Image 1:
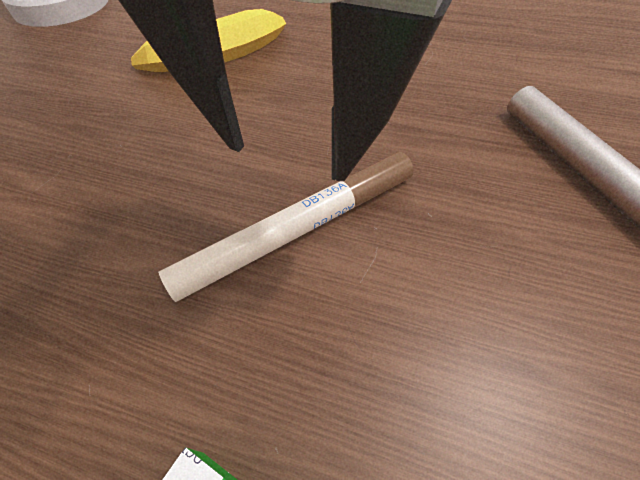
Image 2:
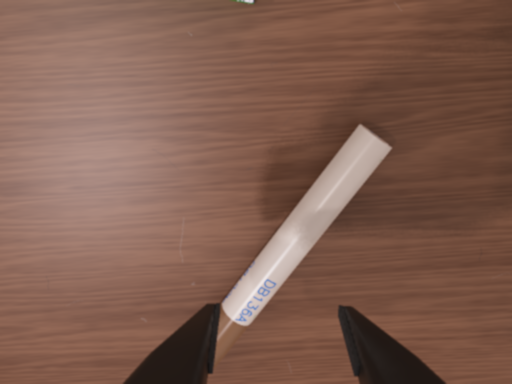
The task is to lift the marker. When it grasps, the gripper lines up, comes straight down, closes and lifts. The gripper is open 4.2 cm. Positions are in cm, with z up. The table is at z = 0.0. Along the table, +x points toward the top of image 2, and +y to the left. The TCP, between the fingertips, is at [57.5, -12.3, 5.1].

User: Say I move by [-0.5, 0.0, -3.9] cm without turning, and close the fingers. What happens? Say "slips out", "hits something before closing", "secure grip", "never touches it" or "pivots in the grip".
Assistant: slips out

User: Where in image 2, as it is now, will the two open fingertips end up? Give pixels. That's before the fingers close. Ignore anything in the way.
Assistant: [226, 268] and [323, 270]

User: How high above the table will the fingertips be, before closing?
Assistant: 1.2 cm
